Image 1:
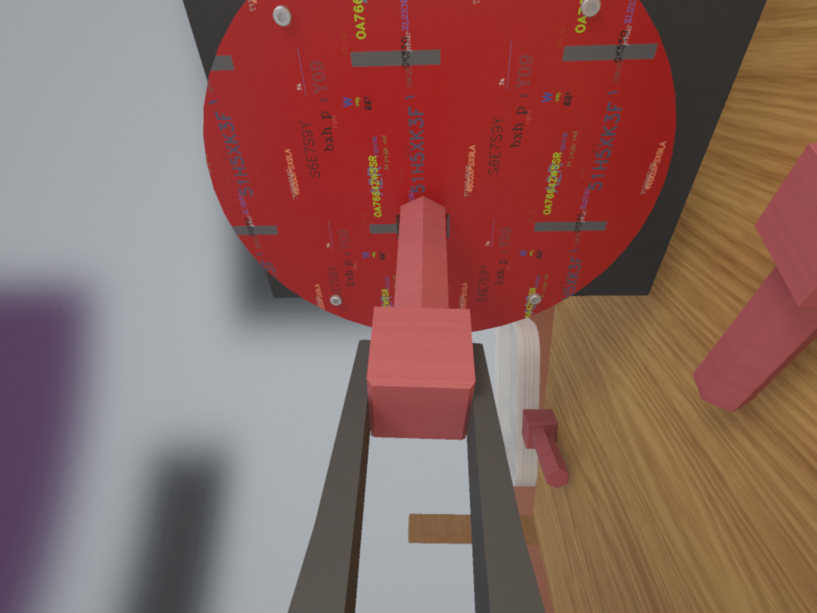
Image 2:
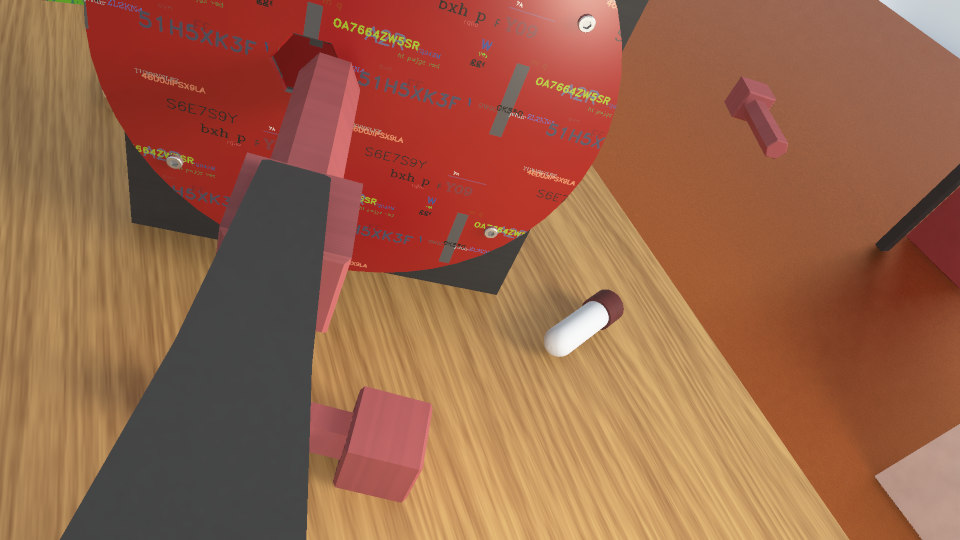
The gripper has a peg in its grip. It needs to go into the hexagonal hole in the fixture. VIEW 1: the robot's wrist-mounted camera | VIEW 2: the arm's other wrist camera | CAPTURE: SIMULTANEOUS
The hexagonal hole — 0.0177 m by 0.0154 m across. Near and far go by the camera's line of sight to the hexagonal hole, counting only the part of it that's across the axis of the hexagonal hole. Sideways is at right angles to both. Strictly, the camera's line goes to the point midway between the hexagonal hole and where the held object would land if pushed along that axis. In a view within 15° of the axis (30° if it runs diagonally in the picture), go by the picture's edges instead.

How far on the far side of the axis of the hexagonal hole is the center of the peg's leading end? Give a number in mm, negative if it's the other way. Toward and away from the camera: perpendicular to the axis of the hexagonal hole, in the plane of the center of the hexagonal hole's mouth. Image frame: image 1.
-6
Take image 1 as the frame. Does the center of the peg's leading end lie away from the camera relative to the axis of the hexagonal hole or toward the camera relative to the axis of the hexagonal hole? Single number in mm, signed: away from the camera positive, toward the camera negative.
-6
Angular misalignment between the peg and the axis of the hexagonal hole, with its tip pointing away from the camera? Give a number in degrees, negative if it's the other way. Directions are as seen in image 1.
0
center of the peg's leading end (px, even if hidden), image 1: (422, 216)
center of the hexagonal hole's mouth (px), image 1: (422, 227)
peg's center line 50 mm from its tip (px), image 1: (420, 340)
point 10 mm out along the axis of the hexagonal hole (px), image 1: (422, 247)
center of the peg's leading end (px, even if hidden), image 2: (330, 79)
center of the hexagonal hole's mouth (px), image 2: (307, 68)
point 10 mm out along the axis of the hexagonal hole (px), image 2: (301, 89)
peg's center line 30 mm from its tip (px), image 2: (312, 150)
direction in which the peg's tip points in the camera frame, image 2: [-0.03, -0.72, 0.69]
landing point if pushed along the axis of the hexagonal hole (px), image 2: (331, 74)
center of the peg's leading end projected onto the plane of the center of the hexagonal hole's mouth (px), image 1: (422, 211)
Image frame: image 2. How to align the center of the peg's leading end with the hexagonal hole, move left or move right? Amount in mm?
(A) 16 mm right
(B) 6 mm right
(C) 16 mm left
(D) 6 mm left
D
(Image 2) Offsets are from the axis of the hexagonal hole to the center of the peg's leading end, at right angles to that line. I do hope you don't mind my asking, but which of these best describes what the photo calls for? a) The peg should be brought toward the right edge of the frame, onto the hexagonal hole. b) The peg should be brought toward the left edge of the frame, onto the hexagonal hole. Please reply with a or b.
b
